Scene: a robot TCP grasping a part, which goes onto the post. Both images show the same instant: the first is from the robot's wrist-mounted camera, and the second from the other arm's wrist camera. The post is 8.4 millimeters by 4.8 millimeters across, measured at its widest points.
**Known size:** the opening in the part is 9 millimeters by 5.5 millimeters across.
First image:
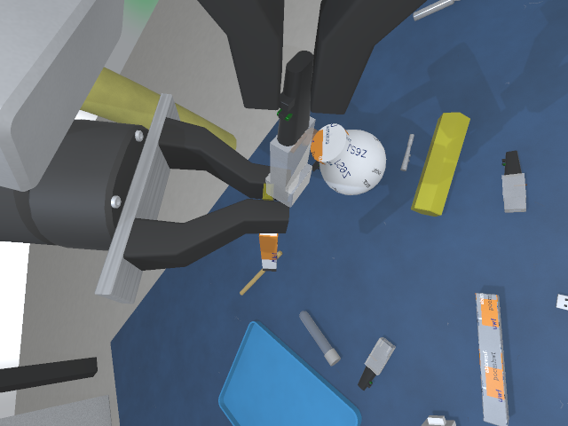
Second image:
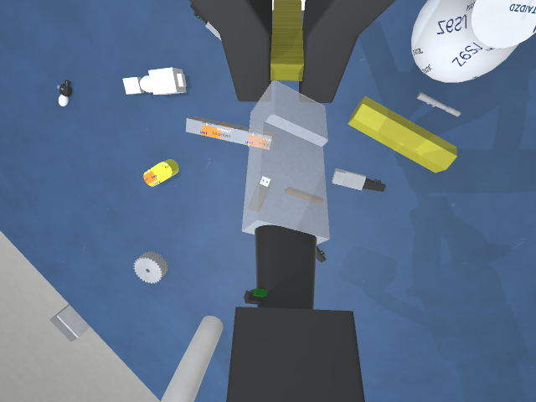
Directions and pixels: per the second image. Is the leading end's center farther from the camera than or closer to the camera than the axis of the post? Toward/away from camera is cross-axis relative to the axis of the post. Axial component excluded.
Farther
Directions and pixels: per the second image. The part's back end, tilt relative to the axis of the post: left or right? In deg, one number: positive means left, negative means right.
0
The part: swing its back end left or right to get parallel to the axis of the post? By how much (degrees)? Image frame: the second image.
0°
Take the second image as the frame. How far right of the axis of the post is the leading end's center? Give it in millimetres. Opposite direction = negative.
0
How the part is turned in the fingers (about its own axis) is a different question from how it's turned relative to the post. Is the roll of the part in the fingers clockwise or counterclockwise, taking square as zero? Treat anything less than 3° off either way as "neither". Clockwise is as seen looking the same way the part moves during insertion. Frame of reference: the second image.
Clockwise
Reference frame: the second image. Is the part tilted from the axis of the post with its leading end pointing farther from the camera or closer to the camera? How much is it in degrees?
0°
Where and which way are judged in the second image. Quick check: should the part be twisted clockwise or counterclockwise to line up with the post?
counterclockwise
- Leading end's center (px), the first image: (288, 187)
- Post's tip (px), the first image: (268, 189)
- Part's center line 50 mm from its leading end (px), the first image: (296, 102)
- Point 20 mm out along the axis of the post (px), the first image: (267, 164)
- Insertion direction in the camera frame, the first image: [-0.04, 0.44, 0.90]
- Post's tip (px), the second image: (286, 75)
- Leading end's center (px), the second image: (287, 109)
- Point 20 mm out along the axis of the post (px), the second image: (286, 135)
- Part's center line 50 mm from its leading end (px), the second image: (286, 295)
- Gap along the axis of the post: 2 mm
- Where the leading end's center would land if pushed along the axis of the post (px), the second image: (287, 104)
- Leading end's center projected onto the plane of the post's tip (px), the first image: (287, 189)
